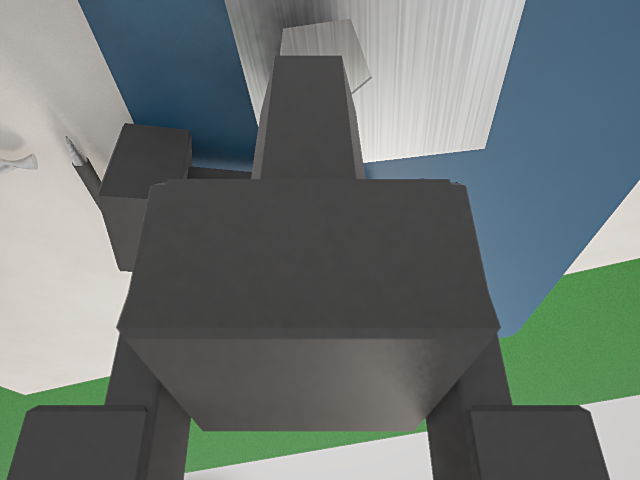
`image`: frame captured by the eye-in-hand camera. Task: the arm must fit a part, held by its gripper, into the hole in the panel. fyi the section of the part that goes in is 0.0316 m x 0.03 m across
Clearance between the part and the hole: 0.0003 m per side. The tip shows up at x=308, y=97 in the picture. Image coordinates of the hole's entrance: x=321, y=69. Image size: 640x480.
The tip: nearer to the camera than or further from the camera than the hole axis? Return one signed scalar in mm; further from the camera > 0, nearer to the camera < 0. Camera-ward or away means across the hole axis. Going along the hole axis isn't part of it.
5.4

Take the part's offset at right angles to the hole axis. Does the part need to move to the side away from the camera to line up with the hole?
No

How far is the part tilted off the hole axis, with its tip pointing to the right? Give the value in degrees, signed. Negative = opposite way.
1

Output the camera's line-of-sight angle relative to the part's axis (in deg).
30

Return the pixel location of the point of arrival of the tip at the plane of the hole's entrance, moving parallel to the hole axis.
x=307, y=86

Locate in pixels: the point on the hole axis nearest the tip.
x=322, y=79

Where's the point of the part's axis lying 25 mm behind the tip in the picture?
x=308, y=144

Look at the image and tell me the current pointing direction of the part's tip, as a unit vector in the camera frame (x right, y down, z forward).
[0.00, -0.77, 0.63]

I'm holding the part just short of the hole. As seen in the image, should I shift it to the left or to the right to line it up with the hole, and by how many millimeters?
To the right, 4.8 mm

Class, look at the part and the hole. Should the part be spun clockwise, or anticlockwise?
anticlockwise

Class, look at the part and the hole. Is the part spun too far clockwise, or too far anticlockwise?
clockwise

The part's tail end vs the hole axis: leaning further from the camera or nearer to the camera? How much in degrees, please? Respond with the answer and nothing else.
0°

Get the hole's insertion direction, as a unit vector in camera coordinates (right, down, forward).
[-0.02, -0.77, 0.63]
